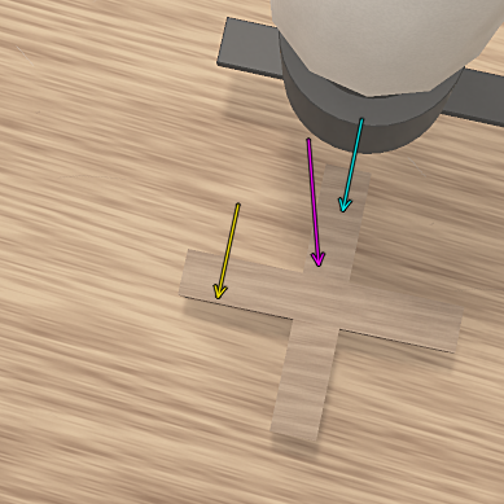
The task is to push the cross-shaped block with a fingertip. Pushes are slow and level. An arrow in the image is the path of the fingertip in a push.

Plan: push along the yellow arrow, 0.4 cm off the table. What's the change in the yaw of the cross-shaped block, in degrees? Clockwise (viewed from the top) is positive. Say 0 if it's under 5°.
-16

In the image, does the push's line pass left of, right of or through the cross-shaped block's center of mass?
Left of it

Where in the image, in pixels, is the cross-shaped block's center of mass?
[320, 302]

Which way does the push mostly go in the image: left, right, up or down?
down
